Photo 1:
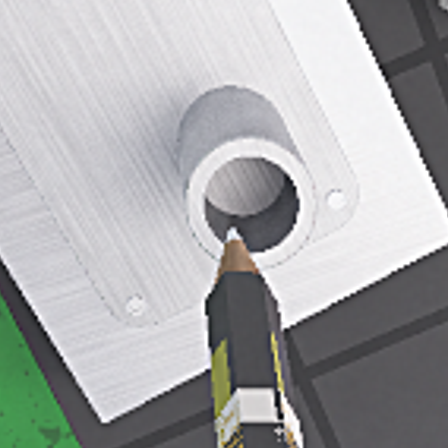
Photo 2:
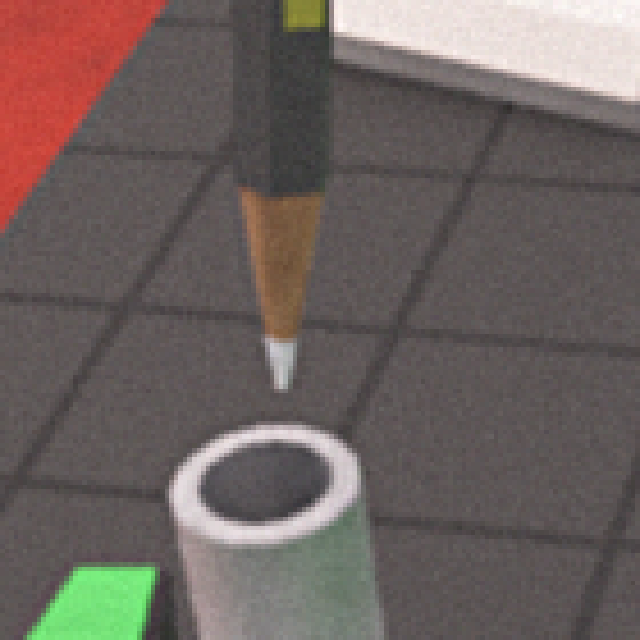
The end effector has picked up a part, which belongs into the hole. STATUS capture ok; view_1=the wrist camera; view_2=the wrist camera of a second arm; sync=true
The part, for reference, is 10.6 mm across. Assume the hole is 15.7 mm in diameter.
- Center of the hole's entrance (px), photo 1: [251, 205]
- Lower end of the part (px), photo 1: [232, 231]
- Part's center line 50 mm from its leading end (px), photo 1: [252, 387]
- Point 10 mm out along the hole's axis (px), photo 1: [255, 217]
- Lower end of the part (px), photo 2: [282, 387]
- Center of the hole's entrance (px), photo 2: [265, 481]
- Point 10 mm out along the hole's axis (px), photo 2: [253, 411]
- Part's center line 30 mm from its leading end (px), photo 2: [282, 128]
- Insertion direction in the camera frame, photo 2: [0.08, 0.75, 0.65]
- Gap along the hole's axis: 13.9 mm
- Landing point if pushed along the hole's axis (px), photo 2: [298, 486]
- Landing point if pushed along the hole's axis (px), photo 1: [228, 213]

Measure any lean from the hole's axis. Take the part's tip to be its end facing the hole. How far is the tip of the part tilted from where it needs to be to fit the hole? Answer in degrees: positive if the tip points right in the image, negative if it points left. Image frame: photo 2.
-8.6°

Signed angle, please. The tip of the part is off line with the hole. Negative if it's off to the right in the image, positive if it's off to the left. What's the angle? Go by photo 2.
8.6°

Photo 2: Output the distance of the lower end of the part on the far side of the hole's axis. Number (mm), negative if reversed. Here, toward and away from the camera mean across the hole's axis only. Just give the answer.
-1.8

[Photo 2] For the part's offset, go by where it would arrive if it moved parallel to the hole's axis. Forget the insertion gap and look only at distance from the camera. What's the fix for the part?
Move it away from the camera.

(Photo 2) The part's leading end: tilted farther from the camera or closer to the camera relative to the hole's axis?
Closer

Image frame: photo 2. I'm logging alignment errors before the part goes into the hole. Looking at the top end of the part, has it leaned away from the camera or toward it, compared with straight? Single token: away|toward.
away

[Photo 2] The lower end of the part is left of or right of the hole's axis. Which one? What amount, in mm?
Right, 3.6 mm

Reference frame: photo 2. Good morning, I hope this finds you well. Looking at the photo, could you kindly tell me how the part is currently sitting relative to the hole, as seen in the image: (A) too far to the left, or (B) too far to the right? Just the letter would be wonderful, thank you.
B
